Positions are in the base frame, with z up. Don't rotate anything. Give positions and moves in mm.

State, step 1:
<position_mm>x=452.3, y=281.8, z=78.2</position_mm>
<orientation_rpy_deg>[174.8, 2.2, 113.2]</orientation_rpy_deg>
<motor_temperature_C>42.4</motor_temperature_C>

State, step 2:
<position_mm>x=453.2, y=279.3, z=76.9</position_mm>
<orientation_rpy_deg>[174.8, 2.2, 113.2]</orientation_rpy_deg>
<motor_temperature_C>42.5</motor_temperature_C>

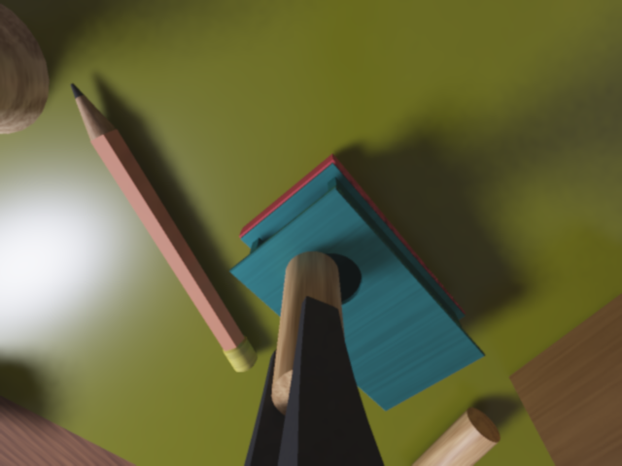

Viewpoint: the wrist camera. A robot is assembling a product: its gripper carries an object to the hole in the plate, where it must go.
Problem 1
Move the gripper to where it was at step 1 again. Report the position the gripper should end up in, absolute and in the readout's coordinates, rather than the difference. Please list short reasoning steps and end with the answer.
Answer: Now at x=453.2, y=279.3, z=76.9
Move by x=-0.9, y=2.5, z=1.3
x: 453.2 - 0.9 = 452.3
y: 279.3 + 2.5 = 281.8
z: 76.9 + 1.3 = 78.2
So: x=452.3, y=281.8, z=78.2
